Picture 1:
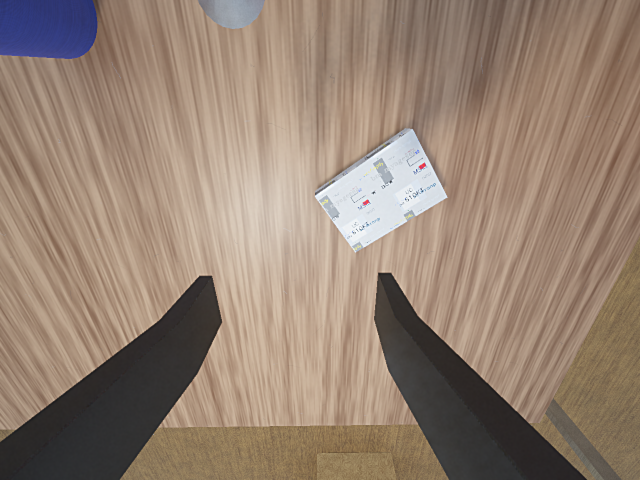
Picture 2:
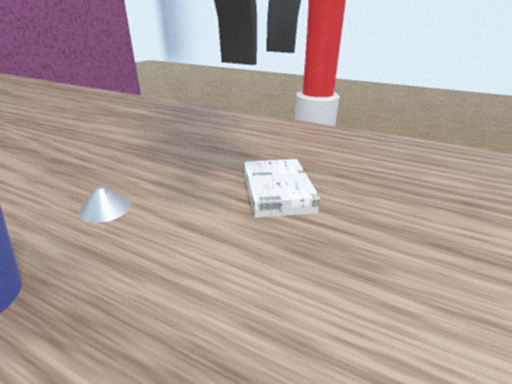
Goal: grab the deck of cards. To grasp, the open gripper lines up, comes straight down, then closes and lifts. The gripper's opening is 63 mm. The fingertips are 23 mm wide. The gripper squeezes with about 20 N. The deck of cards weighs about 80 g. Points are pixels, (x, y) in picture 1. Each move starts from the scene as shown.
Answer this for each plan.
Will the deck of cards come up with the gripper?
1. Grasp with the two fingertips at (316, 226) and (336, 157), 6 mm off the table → No
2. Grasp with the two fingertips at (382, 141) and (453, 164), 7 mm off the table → No
